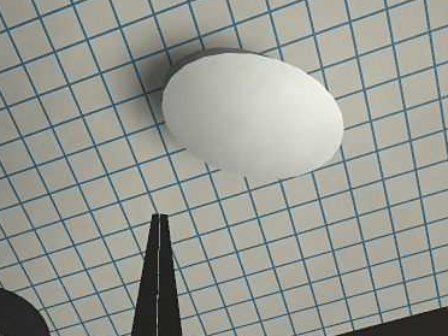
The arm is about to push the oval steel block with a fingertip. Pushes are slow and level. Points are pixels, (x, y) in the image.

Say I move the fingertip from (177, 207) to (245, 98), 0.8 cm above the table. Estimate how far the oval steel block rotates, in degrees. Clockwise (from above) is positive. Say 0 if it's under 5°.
0
